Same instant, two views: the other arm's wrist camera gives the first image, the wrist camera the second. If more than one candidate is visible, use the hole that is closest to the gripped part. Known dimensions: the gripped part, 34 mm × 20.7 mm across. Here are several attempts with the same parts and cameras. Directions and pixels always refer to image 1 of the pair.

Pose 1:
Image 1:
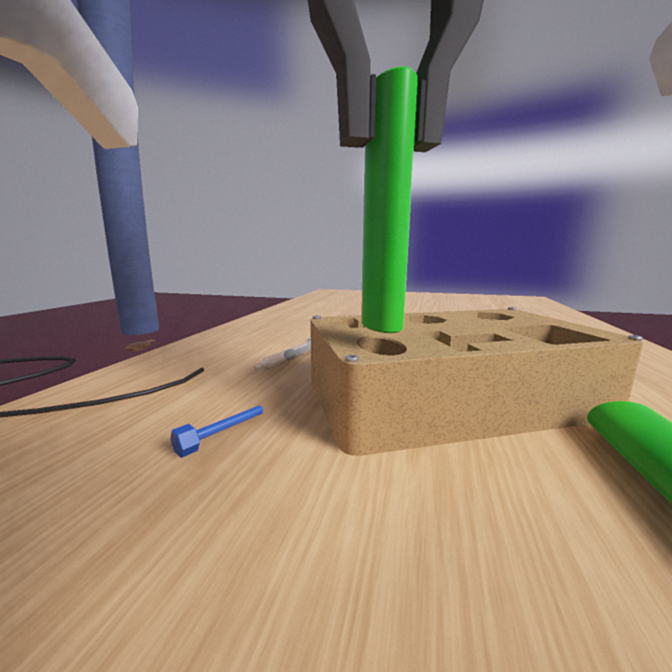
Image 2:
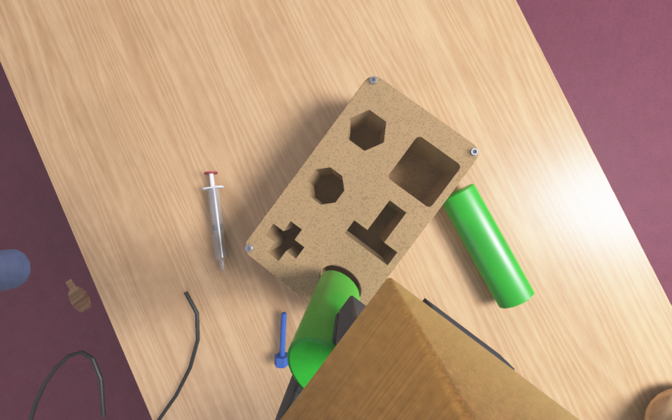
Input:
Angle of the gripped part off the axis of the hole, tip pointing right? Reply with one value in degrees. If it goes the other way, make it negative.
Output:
0
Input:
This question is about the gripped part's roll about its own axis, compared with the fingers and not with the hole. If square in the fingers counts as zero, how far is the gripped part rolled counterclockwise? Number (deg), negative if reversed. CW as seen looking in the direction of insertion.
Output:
0

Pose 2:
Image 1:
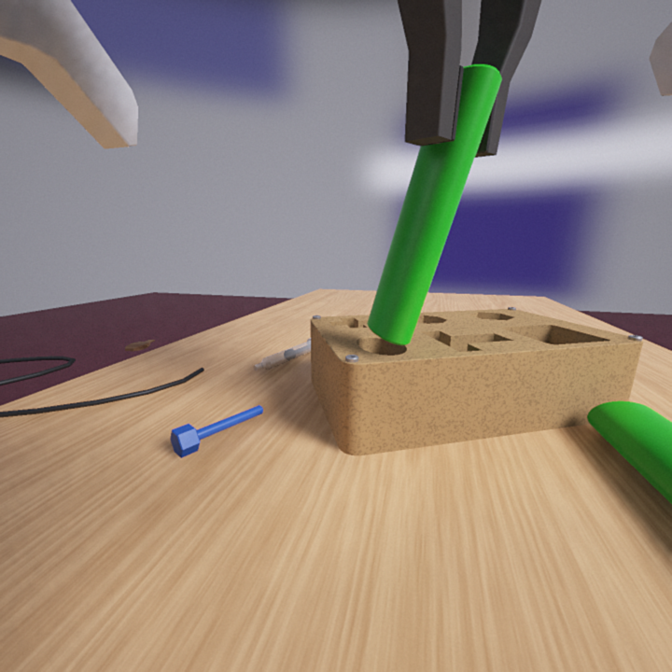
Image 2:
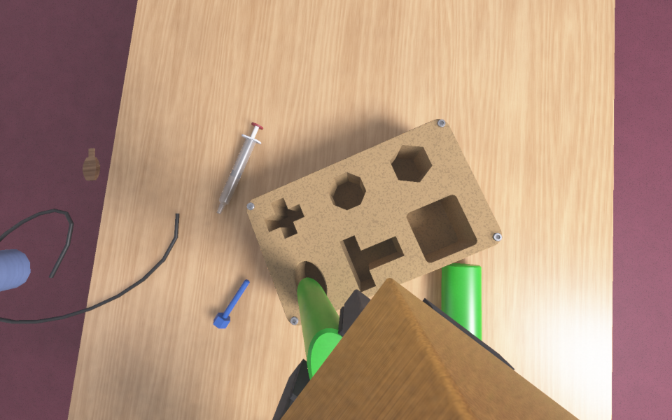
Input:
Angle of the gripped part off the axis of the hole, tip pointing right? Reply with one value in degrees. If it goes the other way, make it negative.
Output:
-15
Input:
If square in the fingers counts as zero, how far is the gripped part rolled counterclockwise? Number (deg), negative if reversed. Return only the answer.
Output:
-31

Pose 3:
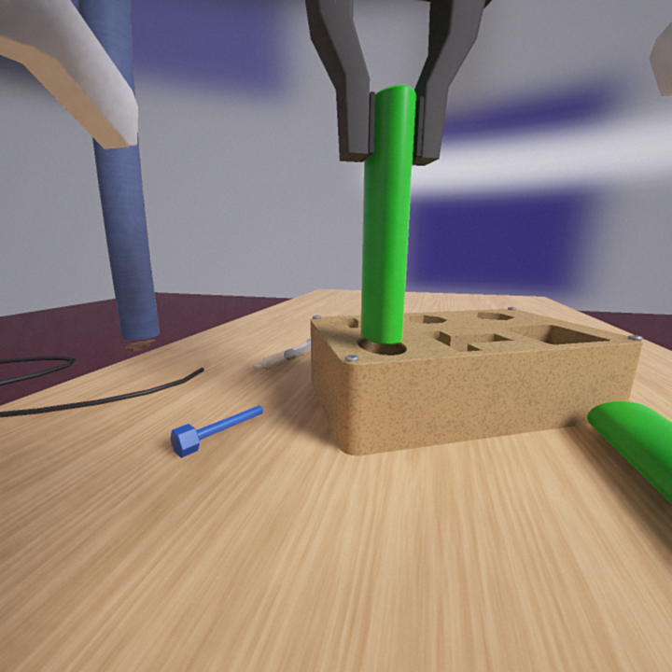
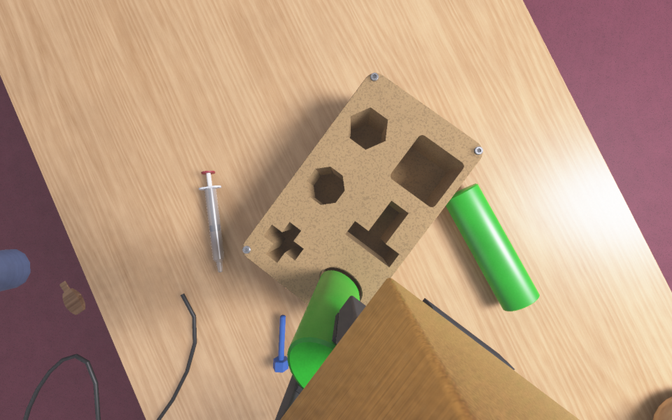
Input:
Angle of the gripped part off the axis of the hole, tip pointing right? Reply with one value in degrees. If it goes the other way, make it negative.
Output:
0
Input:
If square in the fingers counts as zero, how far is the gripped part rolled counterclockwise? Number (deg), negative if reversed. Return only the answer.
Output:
0

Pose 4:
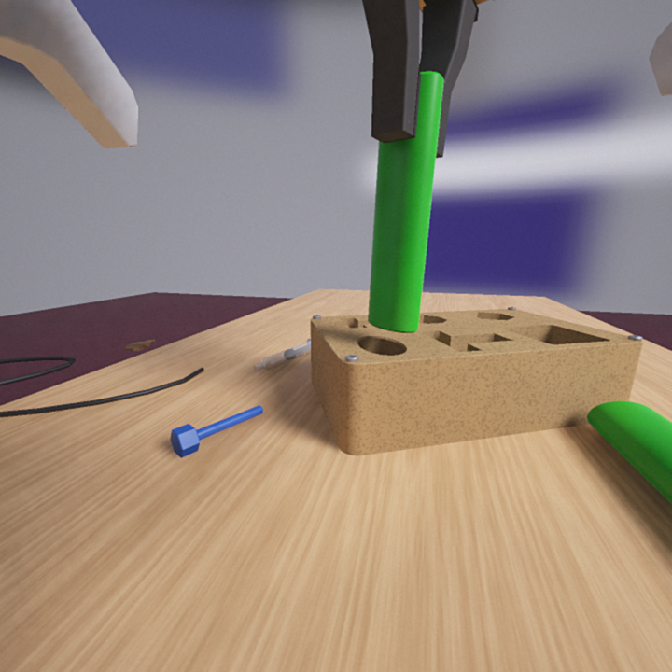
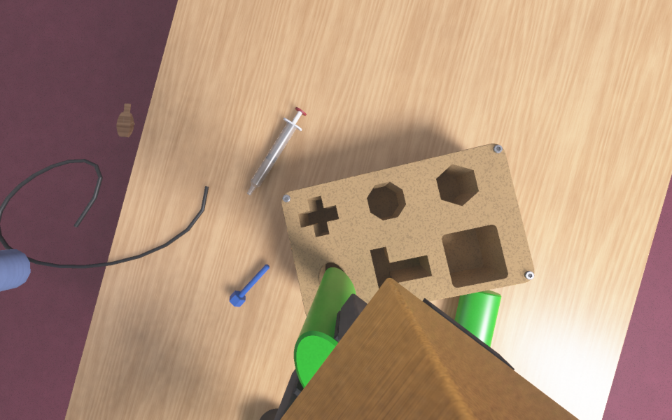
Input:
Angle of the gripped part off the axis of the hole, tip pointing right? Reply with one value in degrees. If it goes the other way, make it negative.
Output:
-2
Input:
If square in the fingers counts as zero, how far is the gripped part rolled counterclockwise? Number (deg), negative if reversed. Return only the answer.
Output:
-22

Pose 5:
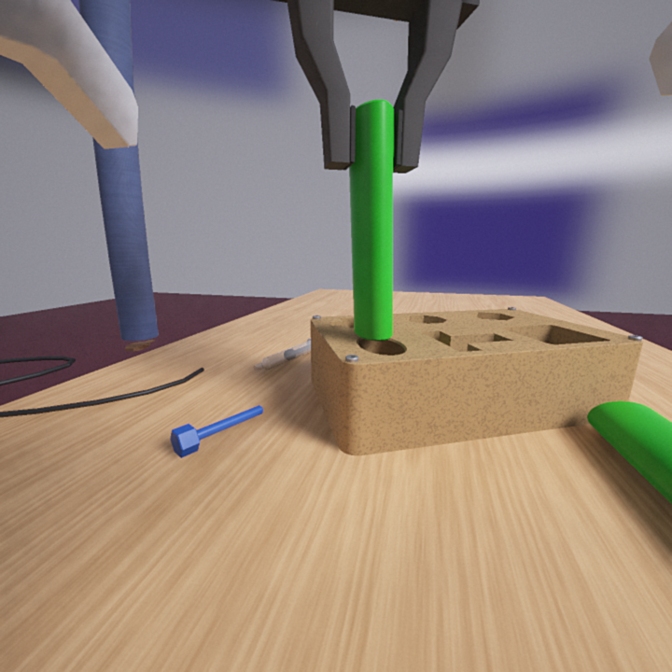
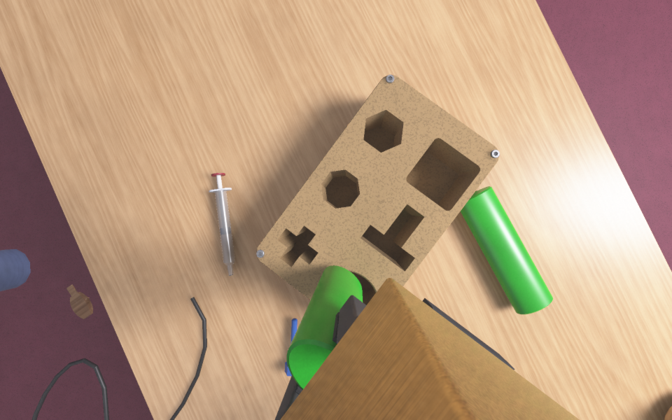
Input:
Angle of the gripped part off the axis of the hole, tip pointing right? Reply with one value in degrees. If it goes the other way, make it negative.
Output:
3
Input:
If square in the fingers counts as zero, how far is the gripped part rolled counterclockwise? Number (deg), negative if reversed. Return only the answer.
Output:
0
